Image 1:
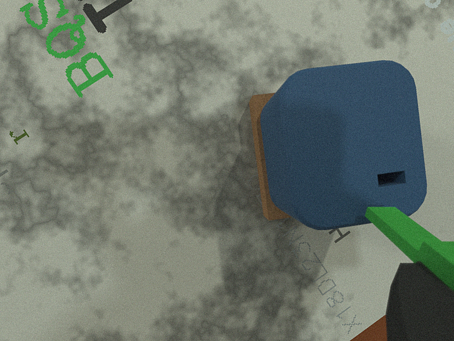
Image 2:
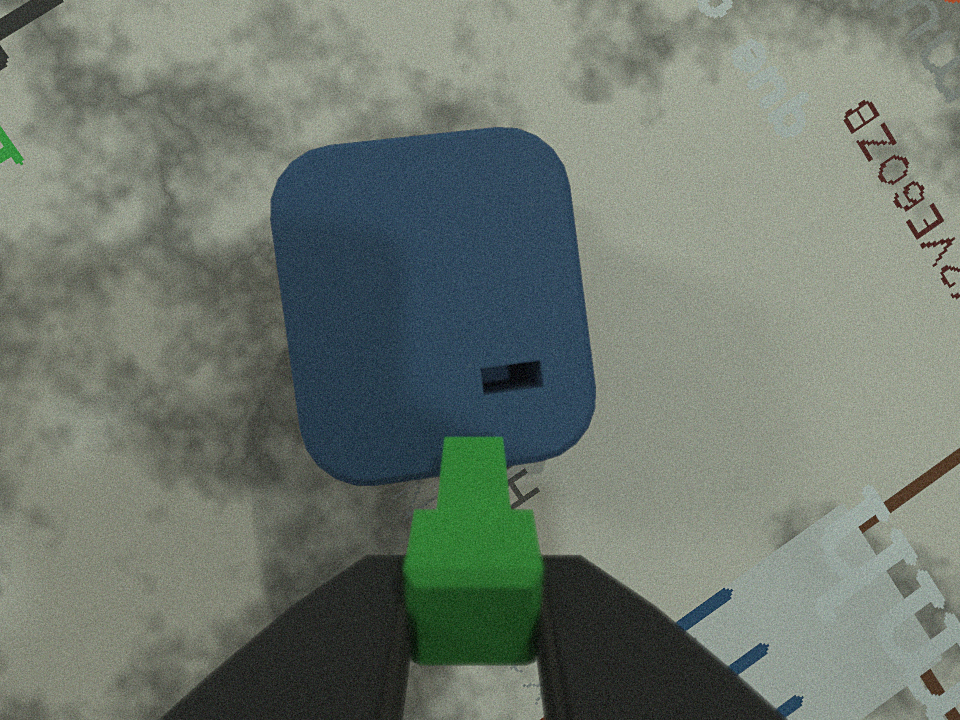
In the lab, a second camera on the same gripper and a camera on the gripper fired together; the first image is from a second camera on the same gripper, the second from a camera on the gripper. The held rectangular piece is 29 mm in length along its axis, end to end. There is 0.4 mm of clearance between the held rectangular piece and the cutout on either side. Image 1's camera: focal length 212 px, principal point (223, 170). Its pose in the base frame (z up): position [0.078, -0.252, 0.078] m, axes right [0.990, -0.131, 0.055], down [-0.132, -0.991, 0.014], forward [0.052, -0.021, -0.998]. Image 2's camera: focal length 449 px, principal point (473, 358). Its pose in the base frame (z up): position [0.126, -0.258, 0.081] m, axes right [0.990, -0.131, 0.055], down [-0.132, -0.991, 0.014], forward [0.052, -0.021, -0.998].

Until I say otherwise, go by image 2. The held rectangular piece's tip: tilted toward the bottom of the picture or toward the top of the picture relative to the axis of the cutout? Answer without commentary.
up
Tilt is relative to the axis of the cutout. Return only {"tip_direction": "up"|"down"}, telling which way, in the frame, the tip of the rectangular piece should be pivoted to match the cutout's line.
{"tip_direction": "down"}
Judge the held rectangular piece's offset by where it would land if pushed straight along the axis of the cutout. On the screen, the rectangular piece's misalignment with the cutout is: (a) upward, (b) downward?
(b) downward
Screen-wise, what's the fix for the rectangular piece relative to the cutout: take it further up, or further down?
Take it further up on the screen.
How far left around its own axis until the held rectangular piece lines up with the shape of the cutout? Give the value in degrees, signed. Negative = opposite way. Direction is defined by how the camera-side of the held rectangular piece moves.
7
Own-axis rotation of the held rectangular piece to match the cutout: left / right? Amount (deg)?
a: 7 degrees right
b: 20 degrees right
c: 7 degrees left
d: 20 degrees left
c
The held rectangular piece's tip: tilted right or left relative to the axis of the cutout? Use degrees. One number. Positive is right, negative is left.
3
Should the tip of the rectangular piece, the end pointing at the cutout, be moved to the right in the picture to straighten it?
No
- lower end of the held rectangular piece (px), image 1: (379, 211)
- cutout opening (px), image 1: (391, 178)
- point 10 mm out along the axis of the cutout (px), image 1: (422, 180)
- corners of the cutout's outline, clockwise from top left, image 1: (377, 174), (404, 170), (406, 183), (378, 187)
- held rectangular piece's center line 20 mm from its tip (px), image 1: (439, 261)
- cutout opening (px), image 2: (512, 377)
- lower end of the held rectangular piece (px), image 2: (473, 445)
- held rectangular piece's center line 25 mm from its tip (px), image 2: (473, 591)
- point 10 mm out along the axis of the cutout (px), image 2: (522, 381)
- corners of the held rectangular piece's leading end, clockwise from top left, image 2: (444, 436), (502, 436), (502, 455), (445, 455)
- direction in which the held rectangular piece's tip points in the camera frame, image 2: [0.00, -0.38, 0.92]
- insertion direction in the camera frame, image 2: [-0.05, -0.01, 1.00]
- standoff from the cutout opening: 2.4 mm
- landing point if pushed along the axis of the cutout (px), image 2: (472, 442)
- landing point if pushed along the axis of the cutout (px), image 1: (373, 209)
